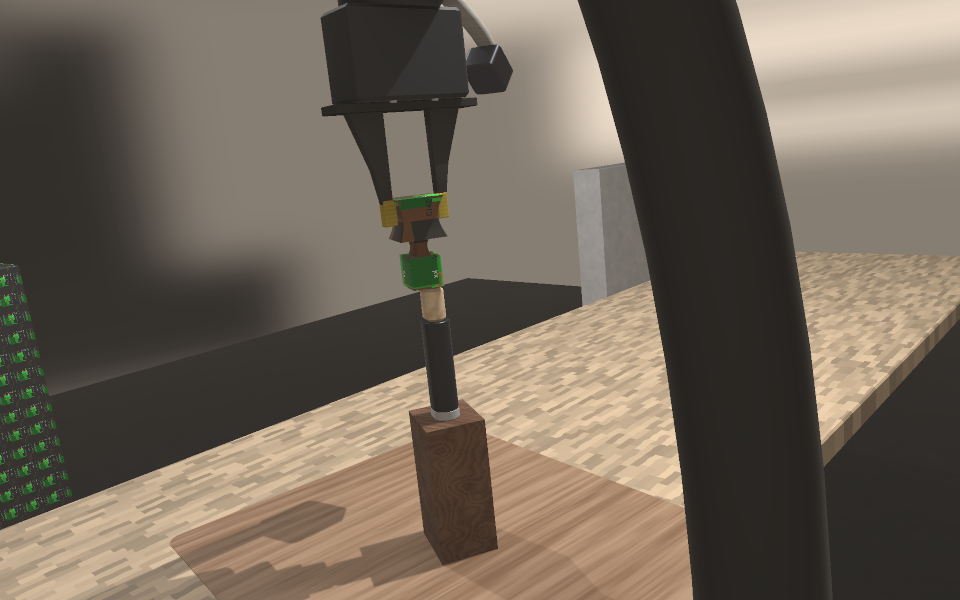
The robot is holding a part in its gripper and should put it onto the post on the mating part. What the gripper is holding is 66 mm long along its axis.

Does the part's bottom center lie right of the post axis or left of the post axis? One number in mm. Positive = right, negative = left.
-5.5
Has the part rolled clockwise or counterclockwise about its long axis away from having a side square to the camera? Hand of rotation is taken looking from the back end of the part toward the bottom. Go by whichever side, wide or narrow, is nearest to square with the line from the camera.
Counterclockwise
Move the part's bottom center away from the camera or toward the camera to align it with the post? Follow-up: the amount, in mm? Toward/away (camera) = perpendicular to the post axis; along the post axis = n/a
Unclear from this view: probably between 8.0 mm toward and 10.0 mm away. A closer look or another angle would help.
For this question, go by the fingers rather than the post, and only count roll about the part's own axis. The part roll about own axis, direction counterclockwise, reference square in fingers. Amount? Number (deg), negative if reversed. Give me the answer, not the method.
-17
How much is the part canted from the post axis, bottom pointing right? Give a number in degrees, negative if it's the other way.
0
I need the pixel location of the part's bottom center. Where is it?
(423, 285)
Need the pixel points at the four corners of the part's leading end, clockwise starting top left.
(402, 285), (431, 280), (444, 286), (413, 291)
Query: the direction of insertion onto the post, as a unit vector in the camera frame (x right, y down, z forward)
[0.10, 0.97, 0.21]
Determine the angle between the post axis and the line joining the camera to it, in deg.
79
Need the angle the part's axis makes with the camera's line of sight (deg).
80
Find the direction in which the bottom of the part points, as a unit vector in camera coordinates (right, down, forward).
[0.10, 0.97, 0.21]
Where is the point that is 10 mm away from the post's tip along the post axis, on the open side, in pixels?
(429, 273)
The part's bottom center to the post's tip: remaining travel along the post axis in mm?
1.4 mm
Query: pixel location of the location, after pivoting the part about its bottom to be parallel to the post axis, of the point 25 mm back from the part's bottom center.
(419, 252)
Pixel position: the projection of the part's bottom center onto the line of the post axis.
(430, 285)
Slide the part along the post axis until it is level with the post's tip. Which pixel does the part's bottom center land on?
(423, 287)
